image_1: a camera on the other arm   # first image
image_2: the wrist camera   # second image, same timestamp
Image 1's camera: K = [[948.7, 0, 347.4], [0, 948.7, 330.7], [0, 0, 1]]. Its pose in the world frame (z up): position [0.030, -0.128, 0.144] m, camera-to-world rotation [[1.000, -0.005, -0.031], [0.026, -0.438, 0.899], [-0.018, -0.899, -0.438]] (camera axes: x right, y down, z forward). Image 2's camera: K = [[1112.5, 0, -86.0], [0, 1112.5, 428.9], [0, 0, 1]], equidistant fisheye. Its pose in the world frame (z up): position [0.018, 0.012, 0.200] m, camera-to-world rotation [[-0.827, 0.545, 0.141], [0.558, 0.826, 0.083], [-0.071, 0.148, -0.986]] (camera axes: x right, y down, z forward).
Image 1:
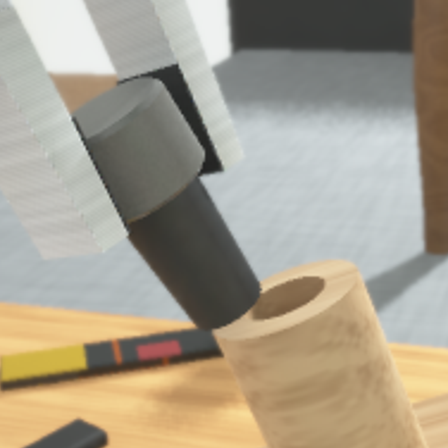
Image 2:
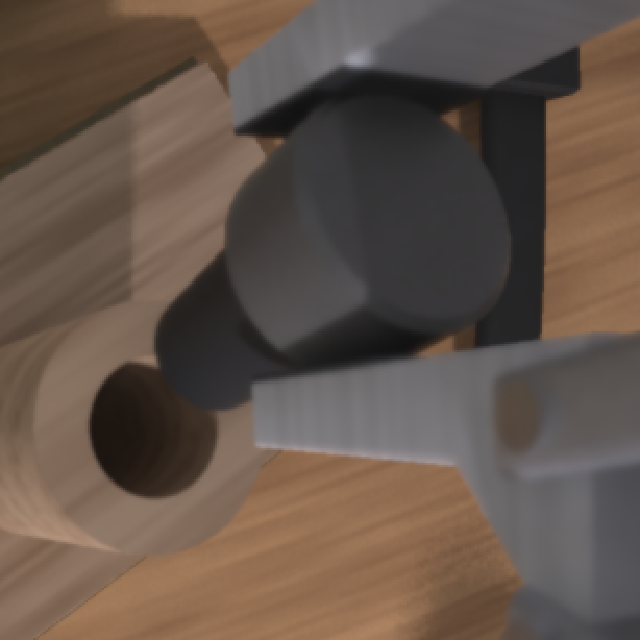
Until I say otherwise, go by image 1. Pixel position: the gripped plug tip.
[227, 304]
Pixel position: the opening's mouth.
[284, 297]
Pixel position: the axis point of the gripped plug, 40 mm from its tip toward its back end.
[108, 126]
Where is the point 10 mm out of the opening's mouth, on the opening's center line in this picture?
[264, 251]
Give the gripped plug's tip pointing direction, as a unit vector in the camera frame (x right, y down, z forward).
[0.43, 0.73, 0.54]
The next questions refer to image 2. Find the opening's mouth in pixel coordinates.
[155, 427]
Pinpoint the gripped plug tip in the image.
[211, 350]
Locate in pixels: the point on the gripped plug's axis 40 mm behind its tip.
[397, 214]
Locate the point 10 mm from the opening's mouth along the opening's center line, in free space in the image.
[192, 424]
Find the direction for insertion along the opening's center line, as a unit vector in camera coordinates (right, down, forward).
[-0.21, 0.04, 0.98]
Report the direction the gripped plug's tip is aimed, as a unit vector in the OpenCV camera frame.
[-0.18, 0.24, 0.96]
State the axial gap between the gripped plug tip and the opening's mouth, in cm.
0.4 cm
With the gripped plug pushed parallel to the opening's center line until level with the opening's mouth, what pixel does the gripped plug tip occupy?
[196, 354]
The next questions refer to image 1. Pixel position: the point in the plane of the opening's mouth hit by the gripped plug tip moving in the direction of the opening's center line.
[235, 321]
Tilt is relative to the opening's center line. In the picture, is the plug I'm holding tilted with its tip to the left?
No
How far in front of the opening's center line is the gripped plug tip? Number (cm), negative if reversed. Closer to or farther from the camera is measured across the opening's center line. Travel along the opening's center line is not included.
0.1
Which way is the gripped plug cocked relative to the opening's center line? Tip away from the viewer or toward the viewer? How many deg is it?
away, 8.8 degrees
